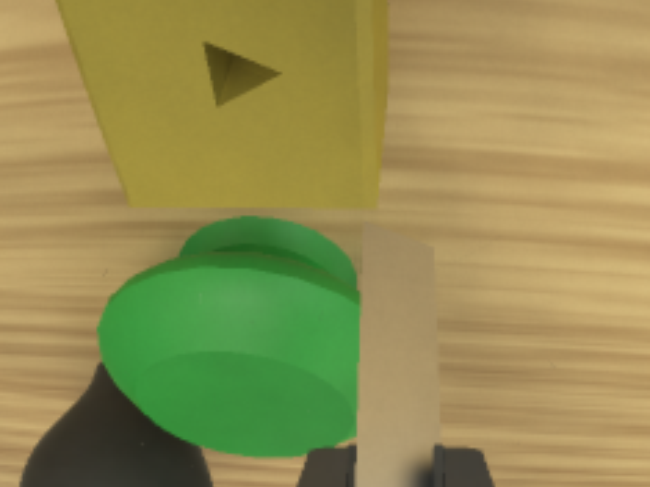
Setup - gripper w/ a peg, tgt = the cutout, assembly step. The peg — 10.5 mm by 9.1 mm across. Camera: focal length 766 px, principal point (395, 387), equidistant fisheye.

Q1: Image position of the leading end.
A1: (387, 245)
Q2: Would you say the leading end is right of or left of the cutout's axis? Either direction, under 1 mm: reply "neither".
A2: right
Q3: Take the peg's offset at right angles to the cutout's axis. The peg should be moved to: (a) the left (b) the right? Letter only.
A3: a
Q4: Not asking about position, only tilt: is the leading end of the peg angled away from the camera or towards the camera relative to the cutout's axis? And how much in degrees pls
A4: 0.8° away
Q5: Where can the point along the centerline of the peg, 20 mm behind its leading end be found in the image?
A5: (386, 376)
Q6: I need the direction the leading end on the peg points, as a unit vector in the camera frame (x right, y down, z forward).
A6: [0.00, -0.86, 0.50]
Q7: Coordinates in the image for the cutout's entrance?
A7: (233, 74)
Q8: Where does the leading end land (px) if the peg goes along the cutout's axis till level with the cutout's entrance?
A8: (392, 183)
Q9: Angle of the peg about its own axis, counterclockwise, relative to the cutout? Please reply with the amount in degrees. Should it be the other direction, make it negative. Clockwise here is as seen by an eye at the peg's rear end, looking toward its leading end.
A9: 0.0
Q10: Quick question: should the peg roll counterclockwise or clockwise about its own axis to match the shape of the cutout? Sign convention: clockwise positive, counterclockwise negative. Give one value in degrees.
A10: 0.0
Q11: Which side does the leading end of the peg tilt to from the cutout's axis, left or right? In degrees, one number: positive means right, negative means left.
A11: -2.8
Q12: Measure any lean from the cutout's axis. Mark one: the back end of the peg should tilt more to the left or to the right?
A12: left
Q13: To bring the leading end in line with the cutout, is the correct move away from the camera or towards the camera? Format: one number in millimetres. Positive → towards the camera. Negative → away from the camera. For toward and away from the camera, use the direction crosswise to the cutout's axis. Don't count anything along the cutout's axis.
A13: 14.6
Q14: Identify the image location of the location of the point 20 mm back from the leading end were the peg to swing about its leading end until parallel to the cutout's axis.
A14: (378, 376)
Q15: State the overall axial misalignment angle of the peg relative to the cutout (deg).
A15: 2.9
